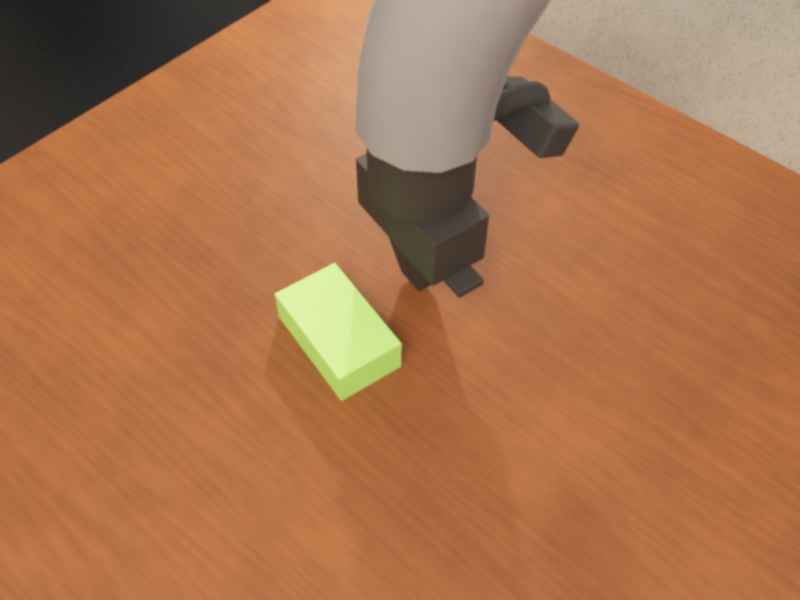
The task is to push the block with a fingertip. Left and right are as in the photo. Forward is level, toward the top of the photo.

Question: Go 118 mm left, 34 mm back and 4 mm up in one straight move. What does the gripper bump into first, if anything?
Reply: The block
